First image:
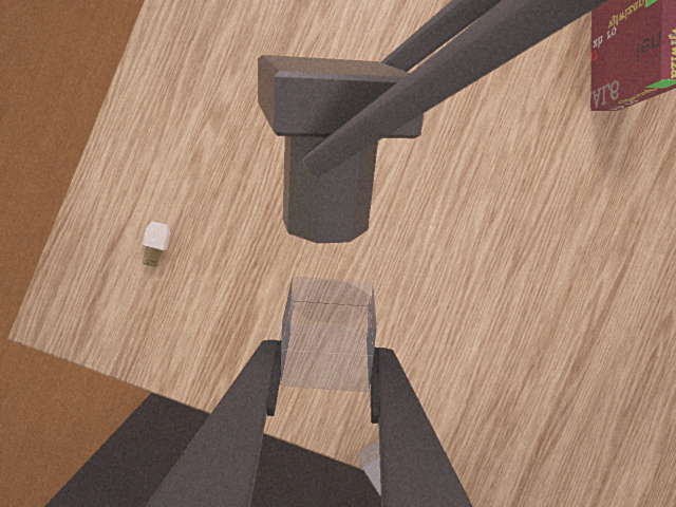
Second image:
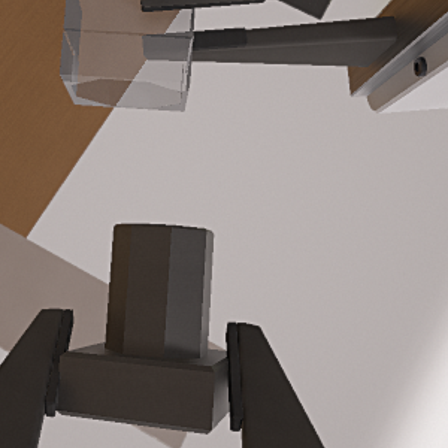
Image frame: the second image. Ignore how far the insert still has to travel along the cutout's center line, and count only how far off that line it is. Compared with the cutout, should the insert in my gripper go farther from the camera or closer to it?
It should go closer to the camera.
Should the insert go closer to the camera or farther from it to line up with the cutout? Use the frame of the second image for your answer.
Closer
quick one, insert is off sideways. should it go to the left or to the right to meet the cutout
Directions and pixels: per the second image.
to the left
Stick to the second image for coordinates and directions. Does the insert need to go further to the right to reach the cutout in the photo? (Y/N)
N
